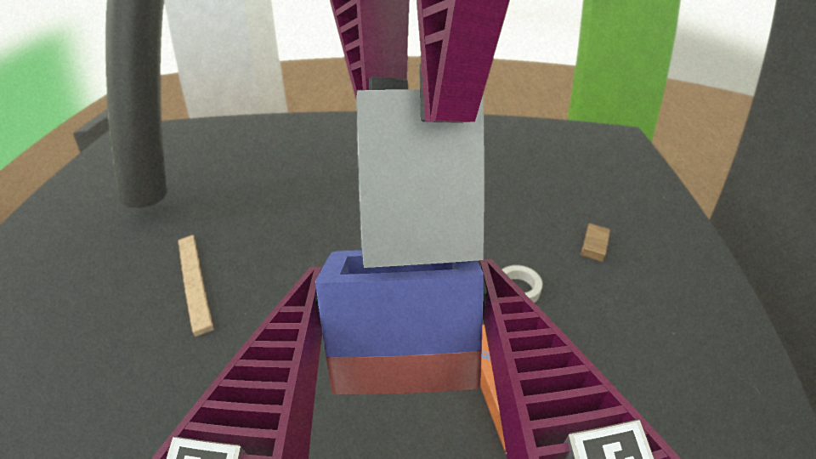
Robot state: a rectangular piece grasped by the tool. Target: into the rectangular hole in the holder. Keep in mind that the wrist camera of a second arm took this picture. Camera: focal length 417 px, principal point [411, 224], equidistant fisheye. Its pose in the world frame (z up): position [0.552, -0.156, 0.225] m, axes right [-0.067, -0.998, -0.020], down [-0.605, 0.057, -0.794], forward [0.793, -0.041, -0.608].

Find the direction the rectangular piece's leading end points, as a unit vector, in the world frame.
[-0.44, 0.03, -0.90]
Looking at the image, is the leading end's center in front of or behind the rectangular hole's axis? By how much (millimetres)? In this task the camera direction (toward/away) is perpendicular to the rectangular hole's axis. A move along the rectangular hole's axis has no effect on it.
In front, 4 mm
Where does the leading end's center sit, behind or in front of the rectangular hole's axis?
In front
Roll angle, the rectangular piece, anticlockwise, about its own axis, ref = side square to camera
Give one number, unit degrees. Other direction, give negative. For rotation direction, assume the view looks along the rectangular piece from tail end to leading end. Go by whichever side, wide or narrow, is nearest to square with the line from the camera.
9.2
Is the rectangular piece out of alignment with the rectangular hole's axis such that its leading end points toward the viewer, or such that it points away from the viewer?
Toward
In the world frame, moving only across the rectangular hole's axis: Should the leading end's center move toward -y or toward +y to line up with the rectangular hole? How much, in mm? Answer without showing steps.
+y, 6 mm
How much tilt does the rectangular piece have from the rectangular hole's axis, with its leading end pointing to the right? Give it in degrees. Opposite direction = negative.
-1.4
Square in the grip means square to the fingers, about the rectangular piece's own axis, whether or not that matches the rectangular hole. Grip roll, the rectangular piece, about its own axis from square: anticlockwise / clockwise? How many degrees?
Clockwise, 26.4°
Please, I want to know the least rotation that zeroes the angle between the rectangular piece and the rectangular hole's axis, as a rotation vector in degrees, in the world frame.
[-1, -2, 1]
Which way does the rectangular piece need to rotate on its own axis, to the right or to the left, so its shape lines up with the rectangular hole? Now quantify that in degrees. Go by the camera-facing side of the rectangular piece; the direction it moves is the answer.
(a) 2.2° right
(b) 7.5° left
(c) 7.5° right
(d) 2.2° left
b
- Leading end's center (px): [420, 256]
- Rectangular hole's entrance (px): [399, 262]
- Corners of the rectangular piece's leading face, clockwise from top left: [362, 252], [467, 246], [483, 260], [363, 267]
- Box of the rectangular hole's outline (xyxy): [339, 251, 458, 274]
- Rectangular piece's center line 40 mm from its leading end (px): [417, 112]
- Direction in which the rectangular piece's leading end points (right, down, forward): [0.02, 0.98, 0.20]
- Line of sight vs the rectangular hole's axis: 71.3°
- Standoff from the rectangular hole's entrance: 3 mm
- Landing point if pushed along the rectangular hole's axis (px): [420, 266]
